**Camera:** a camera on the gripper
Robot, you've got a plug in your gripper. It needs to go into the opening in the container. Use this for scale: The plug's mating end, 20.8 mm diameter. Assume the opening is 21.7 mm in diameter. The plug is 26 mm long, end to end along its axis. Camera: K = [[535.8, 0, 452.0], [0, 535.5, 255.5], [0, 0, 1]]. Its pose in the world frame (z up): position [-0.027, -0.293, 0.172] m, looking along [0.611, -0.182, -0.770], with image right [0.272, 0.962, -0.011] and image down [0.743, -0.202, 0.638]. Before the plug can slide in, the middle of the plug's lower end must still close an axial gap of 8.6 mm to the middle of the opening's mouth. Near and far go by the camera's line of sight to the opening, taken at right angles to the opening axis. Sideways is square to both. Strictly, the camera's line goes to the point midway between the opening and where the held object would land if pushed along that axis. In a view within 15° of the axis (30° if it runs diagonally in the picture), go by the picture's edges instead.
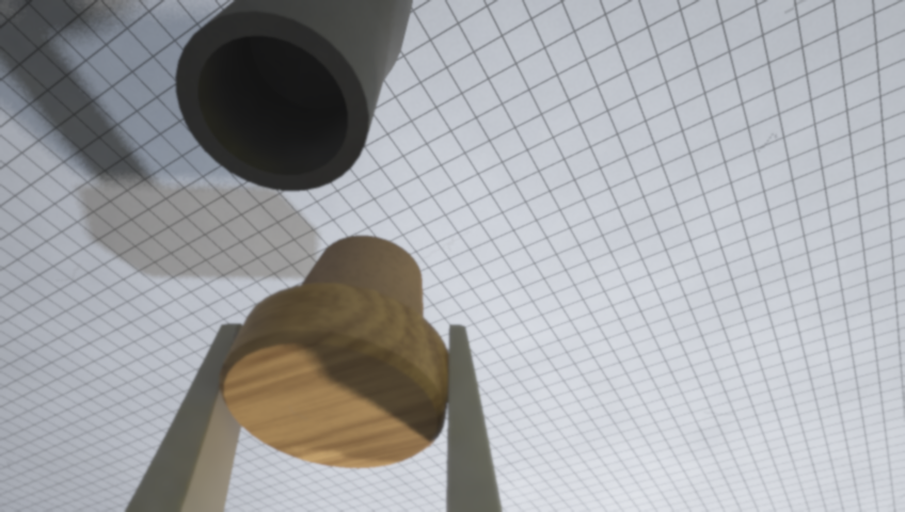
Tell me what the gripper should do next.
Swing the plug's tail end 3° right, pivoting on its leading end. Shift the plug 2.18 cm left and 1.74 cm toward the camera. Then slide it straight in.
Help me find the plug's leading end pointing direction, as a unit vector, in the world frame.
[0.01, 0.06, -1.00]
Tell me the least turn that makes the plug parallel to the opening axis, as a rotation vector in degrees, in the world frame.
[-4, 1, 0]
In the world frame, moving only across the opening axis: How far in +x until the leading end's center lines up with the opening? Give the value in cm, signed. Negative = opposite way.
-2.74
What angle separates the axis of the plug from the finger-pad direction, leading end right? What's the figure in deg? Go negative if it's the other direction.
+4
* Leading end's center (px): [370, 276]
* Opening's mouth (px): [274, 111]
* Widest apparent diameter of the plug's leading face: 106 px
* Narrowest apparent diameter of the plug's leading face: 75 px
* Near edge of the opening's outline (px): [291, 42]
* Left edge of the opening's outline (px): [198, 82]
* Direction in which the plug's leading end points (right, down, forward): [0.07, -0.64, 0.76]
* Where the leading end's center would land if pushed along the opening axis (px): [376, 244]
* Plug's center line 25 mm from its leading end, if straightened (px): [345, 406]
